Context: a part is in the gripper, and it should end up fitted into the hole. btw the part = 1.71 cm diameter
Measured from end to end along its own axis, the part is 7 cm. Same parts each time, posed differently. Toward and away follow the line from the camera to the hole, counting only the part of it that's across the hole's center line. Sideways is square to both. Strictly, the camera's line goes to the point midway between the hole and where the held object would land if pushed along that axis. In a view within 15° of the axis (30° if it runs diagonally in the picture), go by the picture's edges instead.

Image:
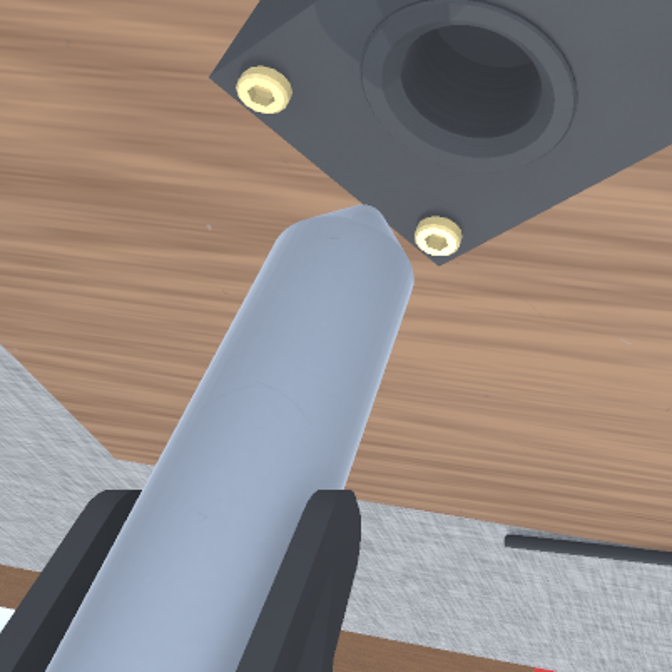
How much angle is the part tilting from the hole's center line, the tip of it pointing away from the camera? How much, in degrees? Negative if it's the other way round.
6.0
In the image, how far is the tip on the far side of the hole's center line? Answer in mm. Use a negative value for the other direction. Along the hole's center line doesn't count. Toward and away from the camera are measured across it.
13.1

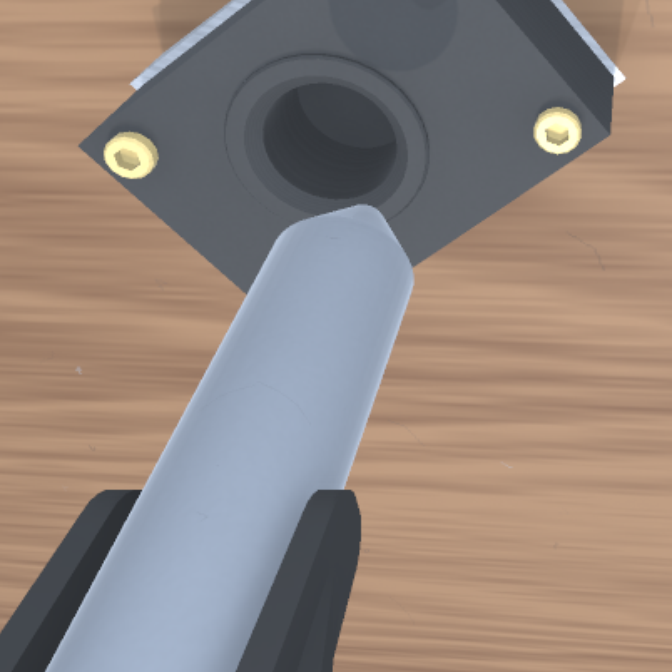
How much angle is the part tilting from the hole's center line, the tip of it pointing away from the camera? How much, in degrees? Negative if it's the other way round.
-7.8

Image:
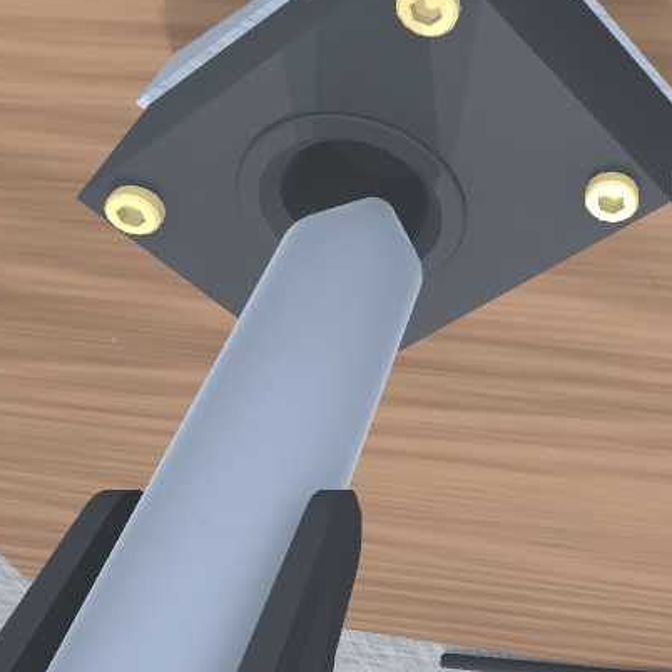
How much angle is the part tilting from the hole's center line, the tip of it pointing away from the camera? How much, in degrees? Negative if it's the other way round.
-0.8

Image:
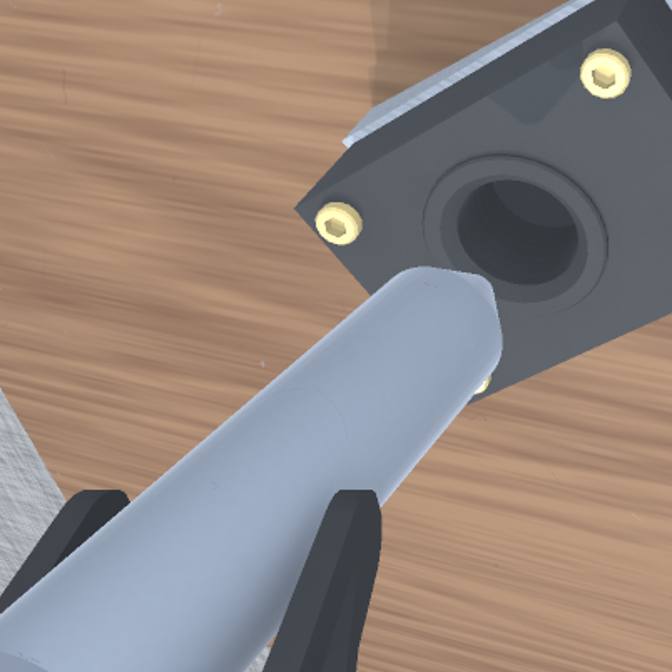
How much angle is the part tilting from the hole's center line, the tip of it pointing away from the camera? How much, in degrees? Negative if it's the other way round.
2.5
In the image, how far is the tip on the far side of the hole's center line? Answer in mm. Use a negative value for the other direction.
-6.1

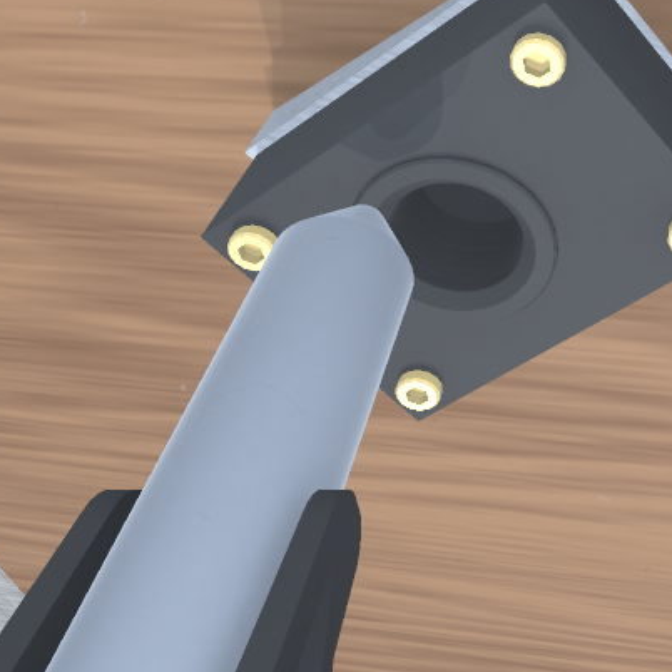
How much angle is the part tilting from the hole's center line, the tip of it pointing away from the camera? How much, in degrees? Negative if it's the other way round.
-2.2
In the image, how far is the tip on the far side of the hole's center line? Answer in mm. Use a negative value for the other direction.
-5.6

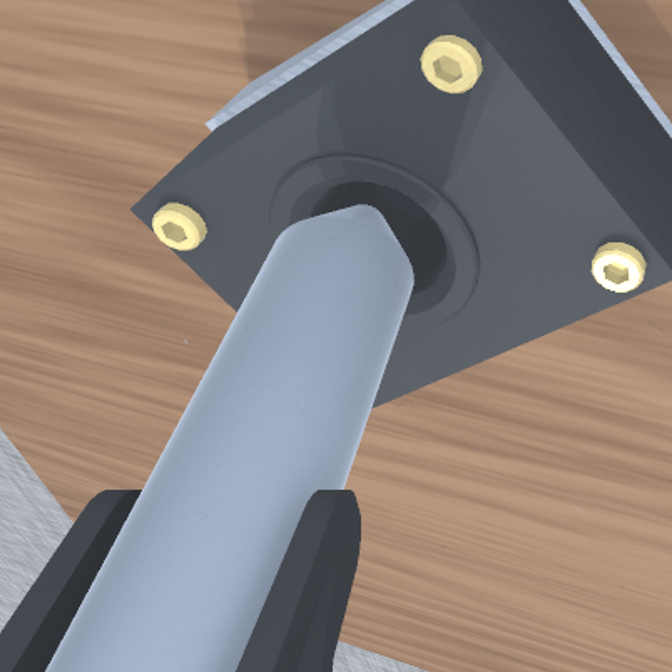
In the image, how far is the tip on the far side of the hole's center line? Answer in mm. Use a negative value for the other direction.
-5.2

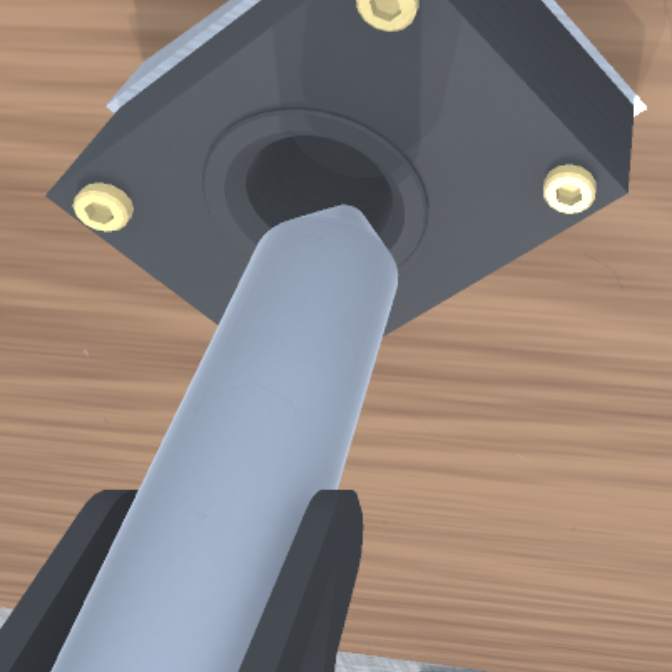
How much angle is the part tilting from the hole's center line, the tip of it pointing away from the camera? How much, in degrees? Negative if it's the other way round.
0.8
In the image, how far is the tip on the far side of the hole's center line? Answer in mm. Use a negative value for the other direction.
-2.7
